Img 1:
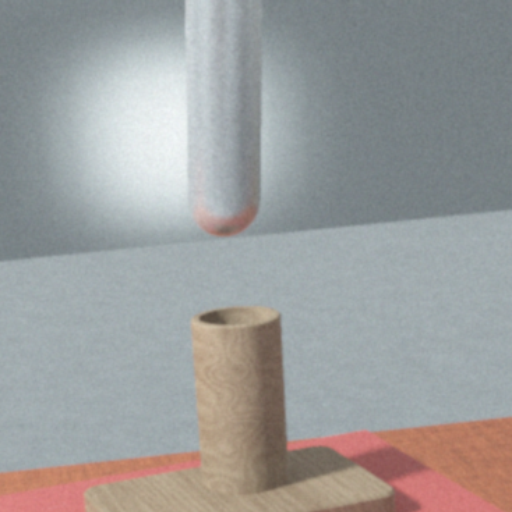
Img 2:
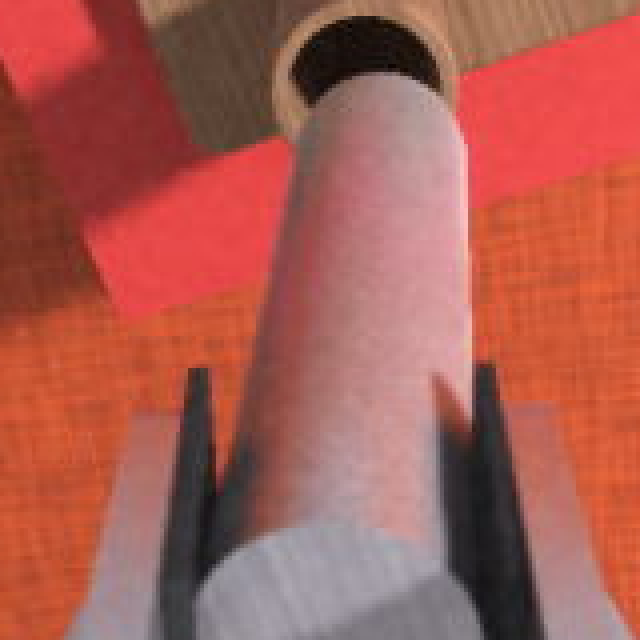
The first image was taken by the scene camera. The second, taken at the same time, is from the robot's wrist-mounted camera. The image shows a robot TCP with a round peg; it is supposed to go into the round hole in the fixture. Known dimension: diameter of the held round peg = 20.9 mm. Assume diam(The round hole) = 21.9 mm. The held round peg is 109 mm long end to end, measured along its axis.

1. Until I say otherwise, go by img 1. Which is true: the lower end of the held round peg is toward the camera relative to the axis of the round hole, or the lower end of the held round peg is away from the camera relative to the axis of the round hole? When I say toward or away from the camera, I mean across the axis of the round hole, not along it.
toward
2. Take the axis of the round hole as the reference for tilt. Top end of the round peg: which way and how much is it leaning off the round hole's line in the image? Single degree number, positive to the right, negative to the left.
3°
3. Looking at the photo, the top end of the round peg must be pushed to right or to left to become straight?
left
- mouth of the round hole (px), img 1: (235, 315)
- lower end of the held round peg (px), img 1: (224, 235)
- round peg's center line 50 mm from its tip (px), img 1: (223, 56)
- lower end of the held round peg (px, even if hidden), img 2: (382, 132)
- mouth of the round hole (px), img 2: (363, 93)
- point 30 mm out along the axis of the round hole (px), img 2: (368, 168)
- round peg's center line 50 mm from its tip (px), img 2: (367, 298)
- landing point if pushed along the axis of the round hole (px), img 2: (377, 73)
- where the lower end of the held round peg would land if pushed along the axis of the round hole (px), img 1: (229, 318)
